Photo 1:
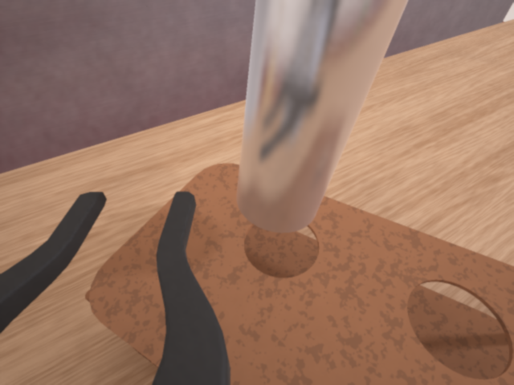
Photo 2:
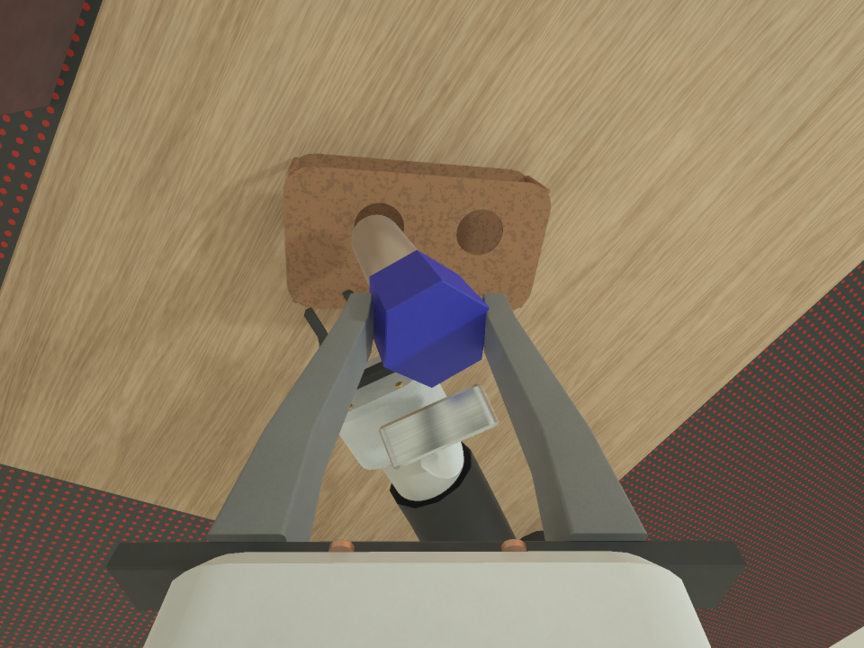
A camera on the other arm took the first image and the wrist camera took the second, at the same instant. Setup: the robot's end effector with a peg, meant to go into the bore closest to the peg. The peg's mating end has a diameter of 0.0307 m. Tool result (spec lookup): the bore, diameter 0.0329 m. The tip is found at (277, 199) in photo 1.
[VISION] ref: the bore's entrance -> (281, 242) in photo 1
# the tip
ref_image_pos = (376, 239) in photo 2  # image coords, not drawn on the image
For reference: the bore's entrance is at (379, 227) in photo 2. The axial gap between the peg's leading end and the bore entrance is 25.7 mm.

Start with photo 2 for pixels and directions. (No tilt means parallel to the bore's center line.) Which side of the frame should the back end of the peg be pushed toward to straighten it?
Left
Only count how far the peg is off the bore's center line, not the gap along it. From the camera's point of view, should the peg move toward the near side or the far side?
Toward the far side.
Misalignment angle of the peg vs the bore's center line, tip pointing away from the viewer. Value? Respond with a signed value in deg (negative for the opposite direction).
3
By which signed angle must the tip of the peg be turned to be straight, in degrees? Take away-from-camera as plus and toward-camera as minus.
-3°
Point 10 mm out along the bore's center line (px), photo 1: (282, 229)
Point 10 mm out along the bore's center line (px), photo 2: (380, 232)
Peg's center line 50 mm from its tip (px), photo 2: (393, 266)
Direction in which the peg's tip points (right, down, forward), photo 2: [-0.27, -0.43, 0.86]
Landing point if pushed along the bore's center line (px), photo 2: (373, 226)
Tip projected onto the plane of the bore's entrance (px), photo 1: (274, 238)
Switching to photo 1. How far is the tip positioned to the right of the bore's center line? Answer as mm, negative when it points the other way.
-3.1
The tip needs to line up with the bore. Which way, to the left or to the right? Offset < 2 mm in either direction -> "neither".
Right
